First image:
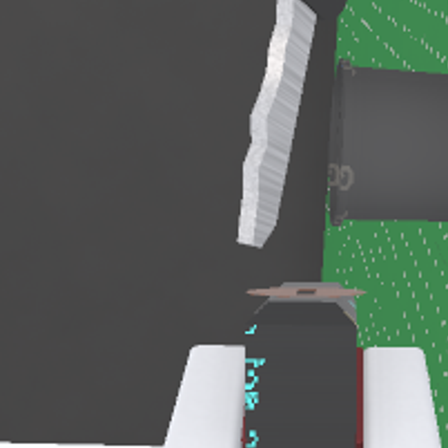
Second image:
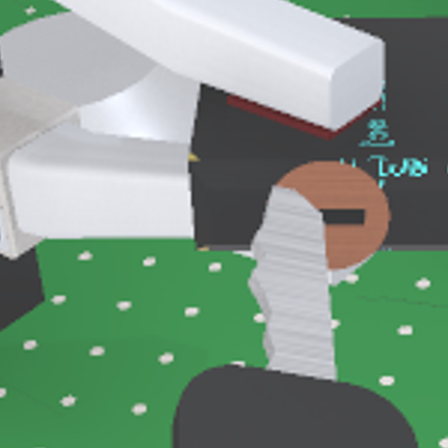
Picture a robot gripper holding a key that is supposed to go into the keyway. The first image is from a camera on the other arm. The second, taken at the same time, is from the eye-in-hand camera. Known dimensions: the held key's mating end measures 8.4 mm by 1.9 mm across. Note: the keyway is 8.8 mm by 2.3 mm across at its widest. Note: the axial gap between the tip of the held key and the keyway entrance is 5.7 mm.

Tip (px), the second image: (282, 194)

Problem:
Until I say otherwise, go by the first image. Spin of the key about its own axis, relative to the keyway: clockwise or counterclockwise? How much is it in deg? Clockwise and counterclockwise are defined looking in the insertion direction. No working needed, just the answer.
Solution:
Clockwise, 19 degrees
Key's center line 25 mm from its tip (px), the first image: (292, 22)
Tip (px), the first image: (249, 244)
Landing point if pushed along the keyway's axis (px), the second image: (284, 167)
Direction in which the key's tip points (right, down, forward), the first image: [-0.20, 0.97, 0.12]
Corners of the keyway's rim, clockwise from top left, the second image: (289, 208), (365, 208), (365, 225), (290, 225)

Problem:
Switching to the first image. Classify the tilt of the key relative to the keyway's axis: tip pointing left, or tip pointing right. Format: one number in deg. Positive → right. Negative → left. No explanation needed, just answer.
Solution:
-12

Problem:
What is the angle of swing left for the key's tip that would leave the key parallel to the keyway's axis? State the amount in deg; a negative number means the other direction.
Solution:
-12
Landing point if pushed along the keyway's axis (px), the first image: (250, 294)
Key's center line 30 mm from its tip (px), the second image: (295, 405)
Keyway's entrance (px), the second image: (327, 217)

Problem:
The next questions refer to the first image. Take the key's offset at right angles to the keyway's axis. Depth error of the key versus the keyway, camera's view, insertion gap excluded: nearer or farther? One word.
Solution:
nearer

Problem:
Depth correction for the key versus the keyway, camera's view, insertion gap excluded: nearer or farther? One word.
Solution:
farther
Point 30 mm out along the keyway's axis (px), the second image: (321, 378)
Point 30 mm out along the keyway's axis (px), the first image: (306, 27)

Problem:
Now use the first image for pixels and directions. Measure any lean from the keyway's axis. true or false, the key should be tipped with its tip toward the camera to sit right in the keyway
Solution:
false
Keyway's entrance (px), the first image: (306, 292)
